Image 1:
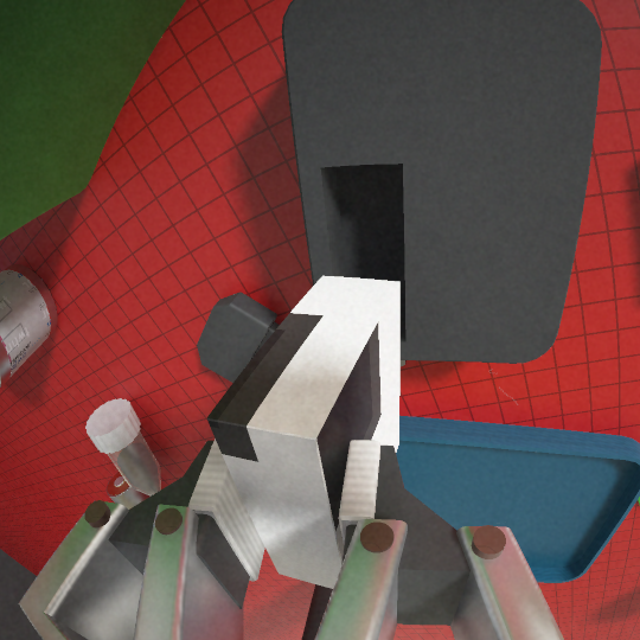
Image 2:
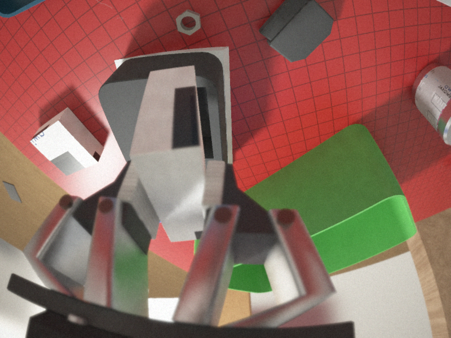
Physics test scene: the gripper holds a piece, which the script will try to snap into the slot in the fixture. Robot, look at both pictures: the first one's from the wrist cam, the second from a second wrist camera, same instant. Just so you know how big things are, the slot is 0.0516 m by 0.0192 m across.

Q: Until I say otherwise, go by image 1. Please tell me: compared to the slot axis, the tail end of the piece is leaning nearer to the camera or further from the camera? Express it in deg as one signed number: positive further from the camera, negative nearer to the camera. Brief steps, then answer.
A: If it were straight, the piece would be seen about 38° from end-on
It's seen about 41° from end-on
Its tail end leans 41 - 38 = 3° further from the camera, so its leading end points nearer to the camera
So: 3
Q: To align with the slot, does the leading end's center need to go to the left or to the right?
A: Left
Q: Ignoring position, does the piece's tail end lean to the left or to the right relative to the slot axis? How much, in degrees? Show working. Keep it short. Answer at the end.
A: Leading end at (365, 368)
30 mm back along its center line: (323, 455)
If it were straight, that would be at (352, 459)
The difference has a component of 28.9 px to the left
At about 4.94 px/mm, that's 28.9 / 4.94 = 5.9 mm
Its tail end leans asin(5.9 / 30) = 11° that way, so its leading end points to the right
So: Left, 11 degrees
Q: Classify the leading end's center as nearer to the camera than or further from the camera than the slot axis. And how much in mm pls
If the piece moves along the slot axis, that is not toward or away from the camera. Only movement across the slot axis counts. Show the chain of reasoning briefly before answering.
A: Image 1: leading end at (365, 368), slot at (367, 260)
Image 2: leading end at (180, 117), slot at (193, 127)
Let g be the gap along the axis, d the offset away from image 1's camera, and s the offset to the right in image 1
s ≈ 4.7 mm
In image 1 it looks 26.2 mm out along the axis: 0.39 g + 0.92 d - 0.05 s = 26.2
In image 2 it looks -2.6 mm out along the axis: 0.64 g - 0.76 d + 0.08 s = -2.6
Solving: g = 19.6 mm, d = 20.4 mm
So: Further, 20.4 mm
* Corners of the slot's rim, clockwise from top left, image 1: (320, 167), (402, 163), (405, 341), (340, 341)
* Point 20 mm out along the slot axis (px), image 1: (359, 294)
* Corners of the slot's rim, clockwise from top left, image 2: (169, 88), (206, 86), (213, 158), (184, 158)
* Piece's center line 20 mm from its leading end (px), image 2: (180, 147)
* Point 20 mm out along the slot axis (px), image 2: (187, 151)
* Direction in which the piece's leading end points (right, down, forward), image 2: [-0.13, -0.74, 0.66]
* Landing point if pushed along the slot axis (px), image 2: (188, 95)
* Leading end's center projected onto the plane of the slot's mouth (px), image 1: (372, 327)
